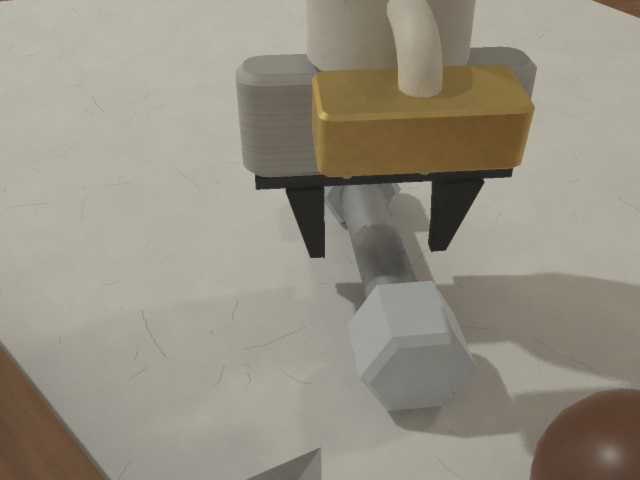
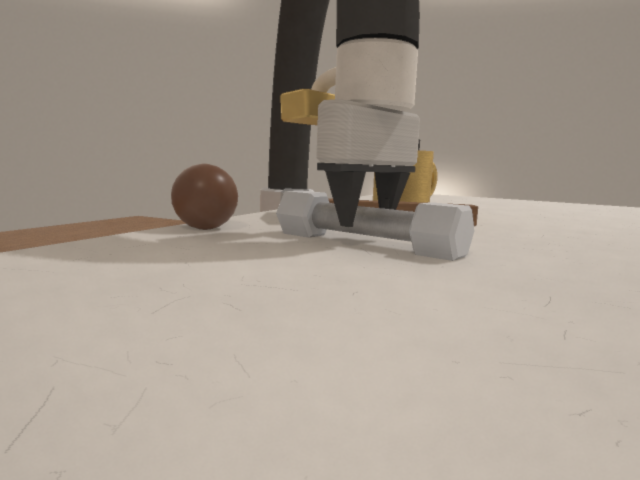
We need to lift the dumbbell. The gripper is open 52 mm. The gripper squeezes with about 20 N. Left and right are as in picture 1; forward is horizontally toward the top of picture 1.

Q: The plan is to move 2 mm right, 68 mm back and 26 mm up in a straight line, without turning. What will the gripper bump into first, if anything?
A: Nothing
